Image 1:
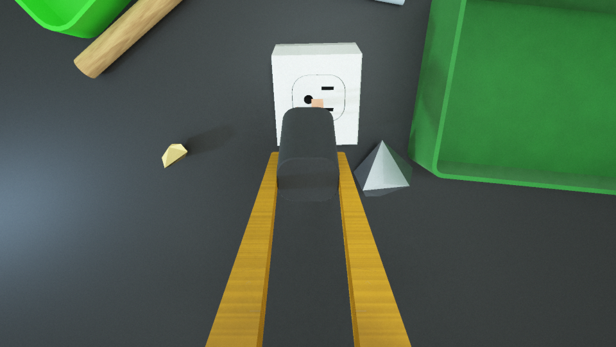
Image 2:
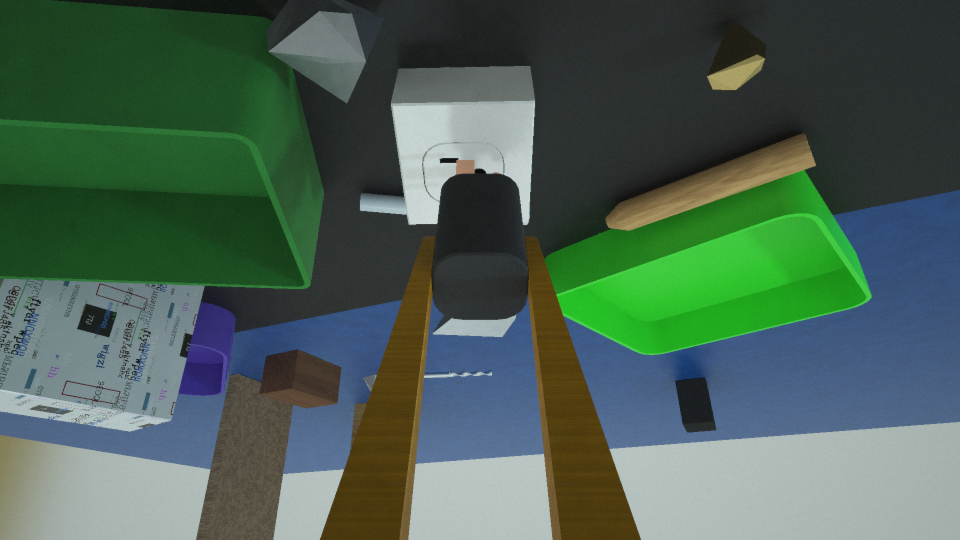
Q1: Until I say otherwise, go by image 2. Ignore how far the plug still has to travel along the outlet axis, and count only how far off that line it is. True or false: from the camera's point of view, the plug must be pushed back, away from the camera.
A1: True
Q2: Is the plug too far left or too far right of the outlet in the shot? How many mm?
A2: Right, 6.1 mm
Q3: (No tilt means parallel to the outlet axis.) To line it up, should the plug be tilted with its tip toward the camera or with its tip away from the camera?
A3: Tilt it 7° with its tip toward the camera.
